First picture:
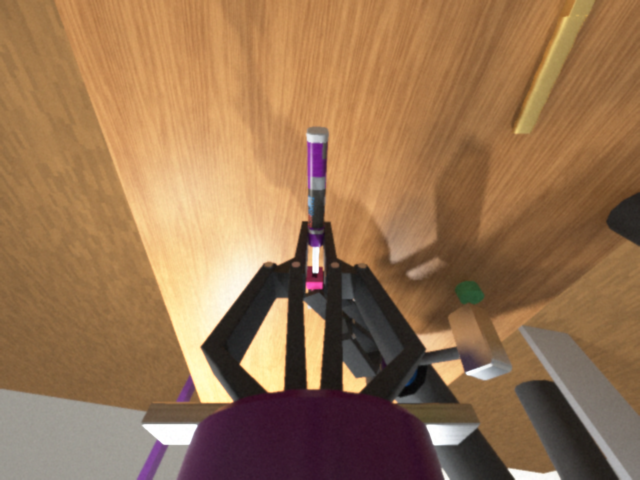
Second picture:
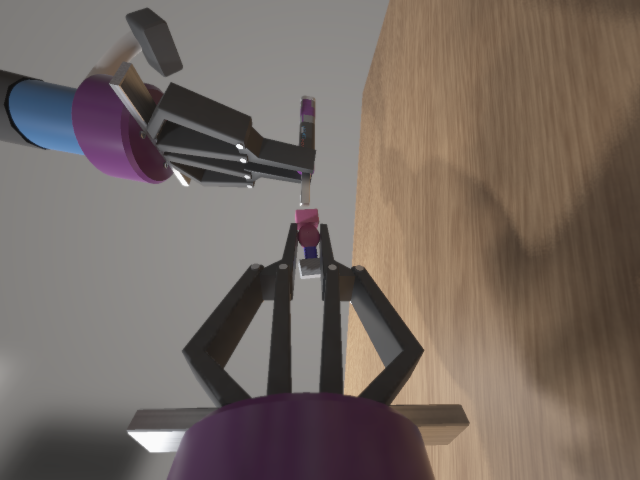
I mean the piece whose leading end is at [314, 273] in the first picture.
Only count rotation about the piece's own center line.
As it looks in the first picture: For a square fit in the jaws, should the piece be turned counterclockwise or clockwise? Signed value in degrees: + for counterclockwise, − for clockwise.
-5
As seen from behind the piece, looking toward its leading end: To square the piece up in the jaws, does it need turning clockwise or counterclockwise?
counterclockwise
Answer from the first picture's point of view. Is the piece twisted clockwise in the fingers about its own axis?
no
